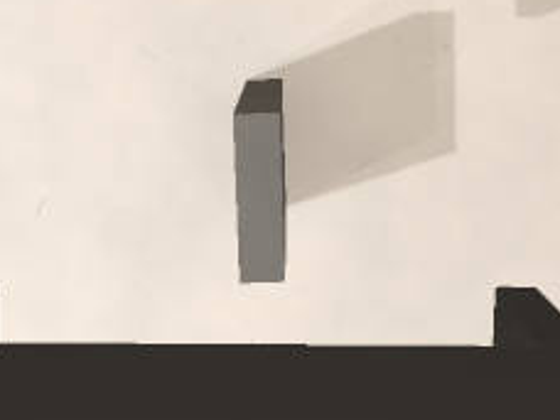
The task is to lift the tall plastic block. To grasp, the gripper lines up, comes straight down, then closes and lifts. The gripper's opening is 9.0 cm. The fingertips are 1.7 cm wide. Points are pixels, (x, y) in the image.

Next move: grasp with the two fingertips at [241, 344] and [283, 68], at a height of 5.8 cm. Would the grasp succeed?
Yes
